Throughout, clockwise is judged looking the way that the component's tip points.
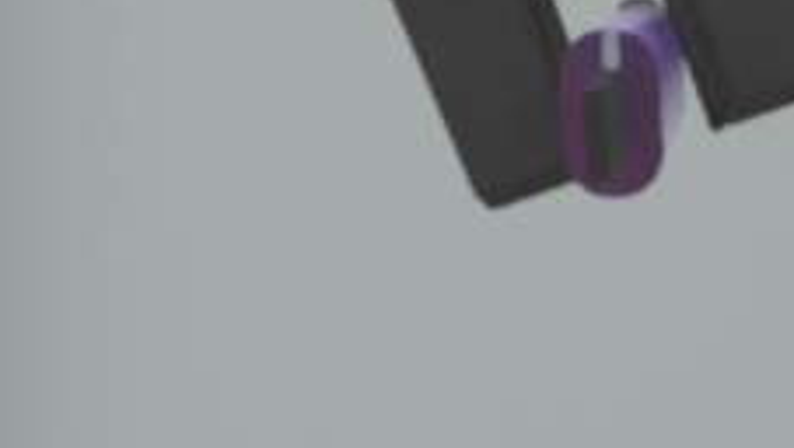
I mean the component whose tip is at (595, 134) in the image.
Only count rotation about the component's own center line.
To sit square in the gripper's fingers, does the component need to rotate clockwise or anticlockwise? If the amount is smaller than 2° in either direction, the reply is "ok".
Clockwise
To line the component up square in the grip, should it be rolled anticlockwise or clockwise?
Clockwise
